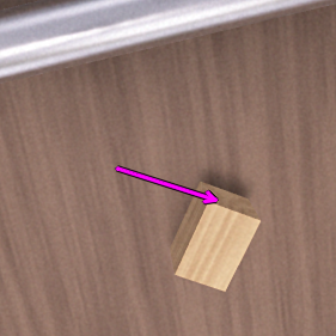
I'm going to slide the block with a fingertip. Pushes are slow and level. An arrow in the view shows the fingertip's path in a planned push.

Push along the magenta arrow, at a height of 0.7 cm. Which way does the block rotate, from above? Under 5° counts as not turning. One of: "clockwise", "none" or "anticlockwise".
clockwise

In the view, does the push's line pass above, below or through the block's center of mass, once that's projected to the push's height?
Above it

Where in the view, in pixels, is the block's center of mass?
[212, 235]

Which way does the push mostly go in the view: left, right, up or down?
right
